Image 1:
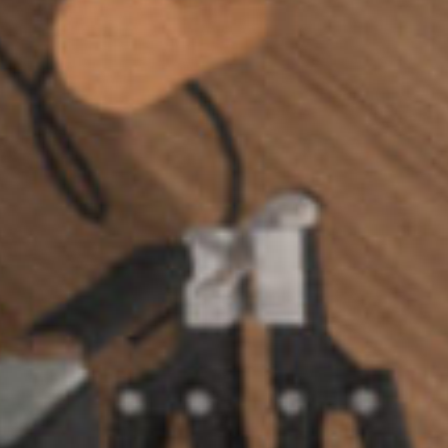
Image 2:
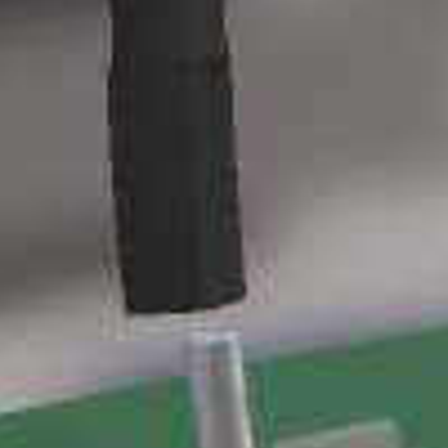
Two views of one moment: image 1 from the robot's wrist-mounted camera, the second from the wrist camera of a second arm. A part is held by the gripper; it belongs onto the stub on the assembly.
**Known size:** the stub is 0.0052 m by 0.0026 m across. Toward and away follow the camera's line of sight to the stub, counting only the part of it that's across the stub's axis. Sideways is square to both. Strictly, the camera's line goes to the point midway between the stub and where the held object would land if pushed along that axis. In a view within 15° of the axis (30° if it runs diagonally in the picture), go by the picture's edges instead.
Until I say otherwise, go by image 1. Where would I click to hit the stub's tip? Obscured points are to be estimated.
[208, 291]
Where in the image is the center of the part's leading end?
[169, 260]
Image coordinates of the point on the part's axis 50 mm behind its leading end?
[71, 332]
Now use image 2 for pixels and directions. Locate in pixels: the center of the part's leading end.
[186, 308]
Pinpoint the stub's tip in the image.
[211, 331]
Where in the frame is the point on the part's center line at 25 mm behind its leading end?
[167, 23]
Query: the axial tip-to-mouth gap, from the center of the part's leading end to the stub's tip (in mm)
1 mm
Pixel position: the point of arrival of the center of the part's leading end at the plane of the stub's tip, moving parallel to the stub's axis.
[187, 323]
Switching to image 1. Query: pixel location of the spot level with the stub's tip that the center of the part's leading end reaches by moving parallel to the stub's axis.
[171, 259]
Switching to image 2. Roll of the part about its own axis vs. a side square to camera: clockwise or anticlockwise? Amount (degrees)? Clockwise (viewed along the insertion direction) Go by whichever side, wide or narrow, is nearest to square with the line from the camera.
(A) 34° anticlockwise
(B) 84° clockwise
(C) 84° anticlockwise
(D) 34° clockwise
D
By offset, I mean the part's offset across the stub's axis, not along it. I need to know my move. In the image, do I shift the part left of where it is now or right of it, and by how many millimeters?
Right of it, 2 mm
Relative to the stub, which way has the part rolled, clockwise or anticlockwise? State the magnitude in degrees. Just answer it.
0°
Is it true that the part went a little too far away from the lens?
Yes
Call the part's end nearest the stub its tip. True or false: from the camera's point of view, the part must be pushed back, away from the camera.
False
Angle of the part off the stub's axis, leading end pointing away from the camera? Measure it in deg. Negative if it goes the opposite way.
0
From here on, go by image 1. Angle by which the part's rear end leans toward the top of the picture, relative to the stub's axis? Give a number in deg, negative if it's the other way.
0
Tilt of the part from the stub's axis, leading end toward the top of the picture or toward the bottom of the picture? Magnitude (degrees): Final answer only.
0°
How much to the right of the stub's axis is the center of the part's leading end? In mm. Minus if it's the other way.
-7
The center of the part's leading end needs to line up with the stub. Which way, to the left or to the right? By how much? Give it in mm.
Right, 7 mm
